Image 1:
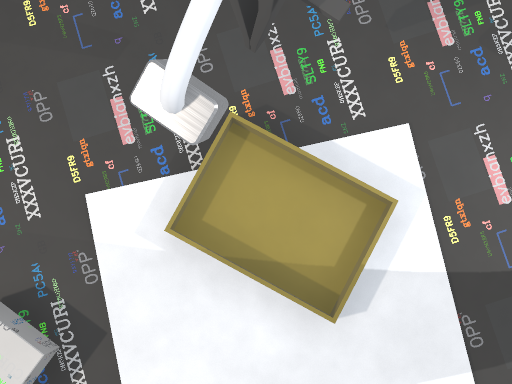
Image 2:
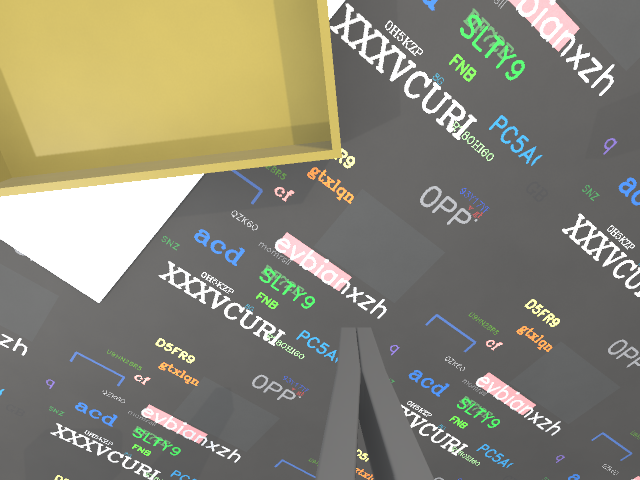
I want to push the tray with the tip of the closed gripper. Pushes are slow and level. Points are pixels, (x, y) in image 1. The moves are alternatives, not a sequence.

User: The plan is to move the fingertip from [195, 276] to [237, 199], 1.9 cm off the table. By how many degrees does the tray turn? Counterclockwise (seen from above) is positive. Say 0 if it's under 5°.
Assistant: -27

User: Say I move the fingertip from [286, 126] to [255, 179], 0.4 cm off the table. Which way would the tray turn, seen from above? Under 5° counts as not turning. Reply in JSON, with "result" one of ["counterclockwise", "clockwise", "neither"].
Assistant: {"result": "counterclockwise"}

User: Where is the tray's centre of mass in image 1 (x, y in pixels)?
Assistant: [280, 216]

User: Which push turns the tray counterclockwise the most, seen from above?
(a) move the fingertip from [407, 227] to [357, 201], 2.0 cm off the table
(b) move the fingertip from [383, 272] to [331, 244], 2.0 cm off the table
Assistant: (a)

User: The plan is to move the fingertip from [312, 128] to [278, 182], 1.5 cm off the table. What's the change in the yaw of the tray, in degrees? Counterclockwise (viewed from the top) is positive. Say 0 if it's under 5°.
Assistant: 9

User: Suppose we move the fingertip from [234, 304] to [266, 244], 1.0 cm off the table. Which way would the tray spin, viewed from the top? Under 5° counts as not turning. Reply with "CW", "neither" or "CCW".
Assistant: neither

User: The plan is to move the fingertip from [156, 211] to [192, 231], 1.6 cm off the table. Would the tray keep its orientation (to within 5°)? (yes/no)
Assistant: no

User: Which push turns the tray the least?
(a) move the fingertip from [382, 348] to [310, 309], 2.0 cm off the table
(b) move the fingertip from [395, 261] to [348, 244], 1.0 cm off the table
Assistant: (b)

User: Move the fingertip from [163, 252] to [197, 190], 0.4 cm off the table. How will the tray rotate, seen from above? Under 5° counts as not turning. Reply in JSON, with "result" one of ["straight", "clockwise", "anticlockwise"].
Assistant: {"result": "clockwise"}

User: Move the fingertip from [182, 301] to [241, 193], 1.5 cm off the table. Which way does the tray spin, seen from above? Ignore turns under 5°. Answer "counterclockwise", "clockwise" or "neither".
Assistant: clockwise

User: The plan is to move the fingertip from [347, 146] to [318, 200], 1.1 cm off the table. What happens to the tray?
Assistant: It slides, and turns clockwise by about 10° (seen from above).
